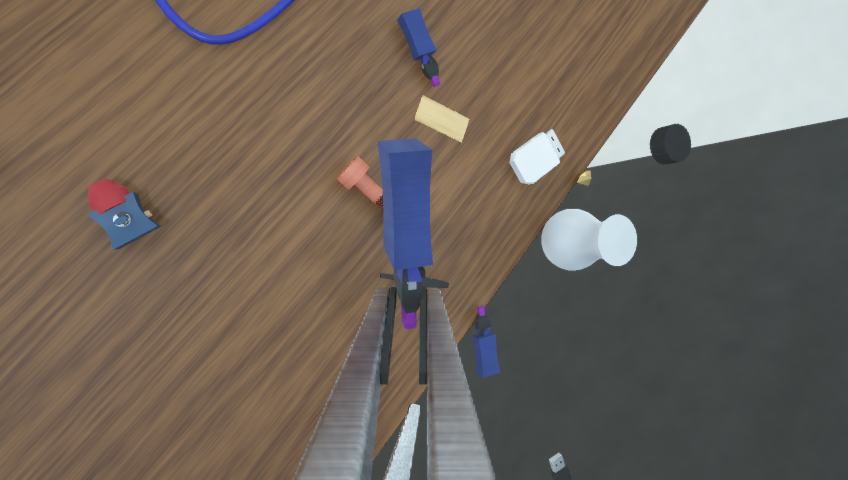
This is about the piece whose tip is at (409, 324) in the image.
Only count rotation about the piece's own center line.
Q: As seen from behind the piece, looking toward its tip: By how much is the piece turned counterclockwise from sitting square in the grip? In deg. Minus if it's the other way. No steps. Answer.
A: 16
